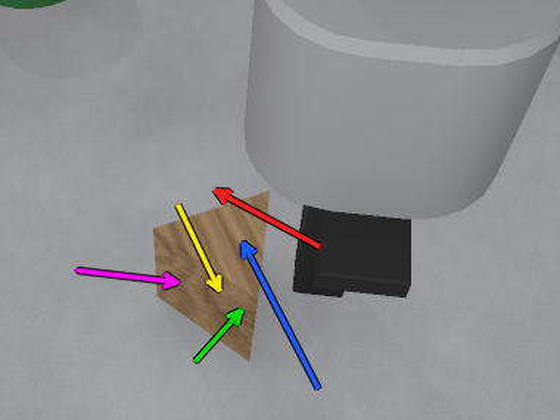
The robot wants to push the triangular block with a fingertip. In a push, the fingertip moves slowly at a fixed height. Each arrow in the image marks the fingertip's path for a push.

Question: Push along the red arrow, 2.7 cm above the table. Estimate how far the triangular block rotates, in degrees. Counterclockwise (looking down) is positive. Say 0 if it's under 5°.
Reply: 51
